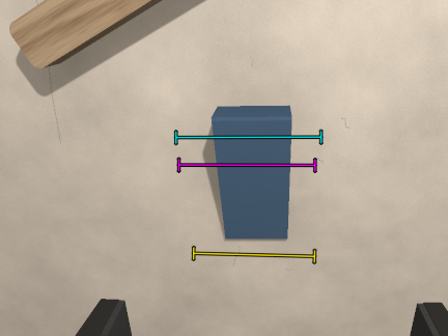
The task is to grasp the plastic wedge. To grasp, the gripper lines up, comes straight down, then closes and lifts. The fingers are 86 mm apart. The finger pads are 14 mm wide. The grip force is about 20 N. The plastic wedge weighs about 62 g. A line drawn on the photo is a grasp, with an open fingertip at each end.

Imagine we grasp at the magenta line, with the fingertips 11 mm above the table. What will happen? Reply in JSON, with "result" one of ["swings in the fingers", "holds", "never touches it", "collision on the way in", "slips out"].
{"result": "holds"}
